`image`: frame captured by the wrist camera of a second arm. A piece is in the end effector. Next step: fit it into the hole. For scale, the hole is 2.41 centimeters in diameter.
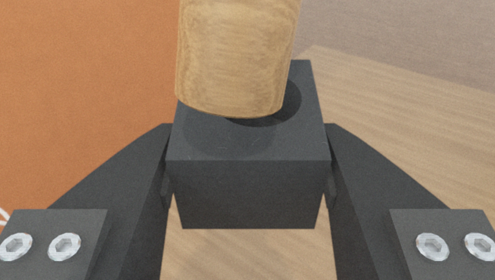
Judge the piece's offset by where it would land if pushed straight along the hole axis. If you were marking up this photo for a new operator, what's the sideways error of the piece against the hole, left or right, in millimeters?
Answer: Left, 6.7 mm

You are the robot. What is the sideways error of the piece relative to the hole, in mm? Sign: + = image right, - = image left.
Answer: -6.7 mm

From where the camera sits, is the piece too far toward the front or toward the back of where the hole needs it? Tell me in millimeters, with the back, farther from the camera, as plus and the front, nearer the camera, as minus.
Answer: -17.2 mm

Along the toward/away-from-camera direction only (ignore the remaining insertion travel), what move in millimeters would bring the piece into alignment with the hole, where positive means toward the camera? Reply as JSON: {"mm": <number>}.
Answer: {"mm": -17.2}

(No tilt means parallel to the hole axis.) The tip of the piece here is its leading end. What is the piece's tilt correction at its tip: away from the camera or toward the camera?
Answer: The tip needs 20.3° away from the camera.

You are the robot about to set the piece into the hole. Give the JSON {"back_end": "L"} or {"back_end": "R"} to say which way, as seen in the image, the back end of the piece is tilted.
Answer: {"back_end": "R"}

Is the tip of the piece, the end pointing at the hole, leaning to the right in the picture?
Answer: No
